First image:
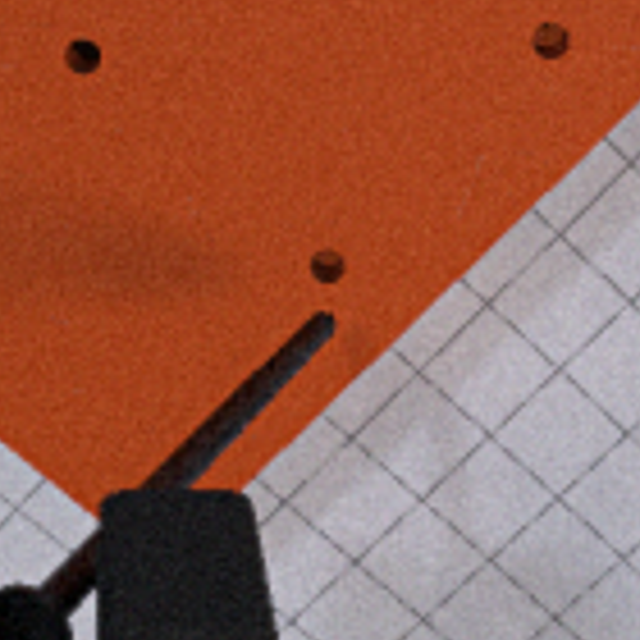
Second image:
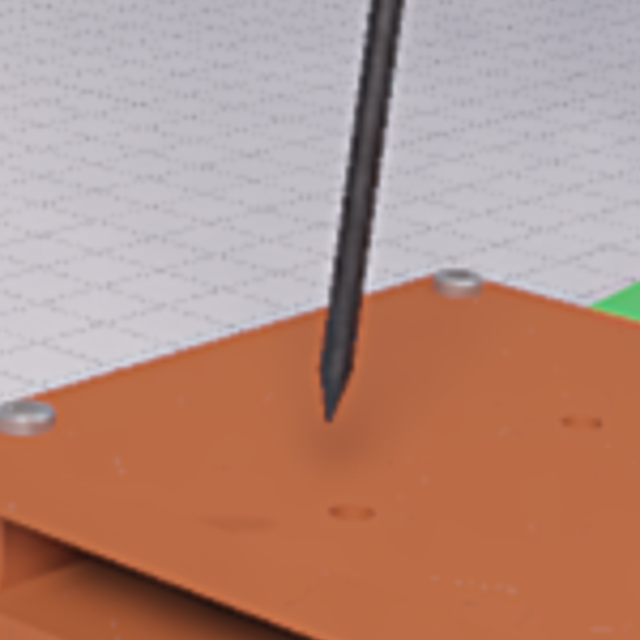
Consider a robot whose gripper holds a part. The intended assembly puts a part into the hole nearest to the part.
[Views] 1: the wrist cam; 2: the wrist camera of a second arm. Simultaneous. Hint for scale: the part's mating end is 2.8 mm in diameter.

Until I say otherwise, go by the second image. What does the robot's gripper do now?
Swing the part's tail end 5.0° left and 12.6° toward the camera, pivoting on its tip. Move the part 0.002 m right and 0.001 m away from the camera. Then push it straight in.
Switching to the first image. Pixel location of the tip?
(332, 315)
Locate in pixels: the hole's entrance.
(327, 266)
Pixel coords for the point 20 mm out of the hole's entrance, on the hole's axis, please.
(322, 336)
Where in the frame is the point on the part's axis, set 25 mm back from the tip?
(264, 384)
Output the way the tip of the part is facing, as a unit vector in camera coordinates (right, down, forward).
[0.38, -0.41, 0.83]
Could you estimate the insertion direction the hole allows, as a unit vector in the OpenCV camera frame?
[0.17, -0.51, 0.84]
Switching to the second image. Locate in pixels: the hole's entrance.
(351, 512)
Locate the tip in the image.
(328, 422)
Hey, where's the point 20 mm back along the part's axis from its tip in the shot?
(362, 178)
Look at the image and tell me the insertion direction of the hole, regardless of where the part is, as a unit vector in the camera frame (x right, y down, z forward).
[-0.05, 0.96, 0.29]
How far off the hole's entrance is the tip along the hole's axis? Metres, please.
0.008 m
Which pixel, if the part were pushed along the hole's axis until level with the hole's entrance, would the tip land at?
(323, 514)
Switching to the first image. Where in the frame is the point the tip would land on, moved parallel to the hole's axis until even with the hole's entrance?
(333, 288)
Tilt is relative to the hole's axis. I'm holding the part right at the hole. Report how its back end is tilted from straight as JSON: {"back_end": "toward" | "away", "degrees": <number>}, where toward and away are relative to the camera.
{"back_end": "toward", "degrees": 5.1}
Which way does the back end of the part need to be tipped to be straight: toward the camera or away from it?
The back end needs to be tipped away from the camera.
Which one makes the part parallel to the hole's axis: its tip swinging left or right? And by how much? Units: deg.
Left, 12.6°
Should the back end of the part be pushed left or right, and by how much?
Right, 12.6°
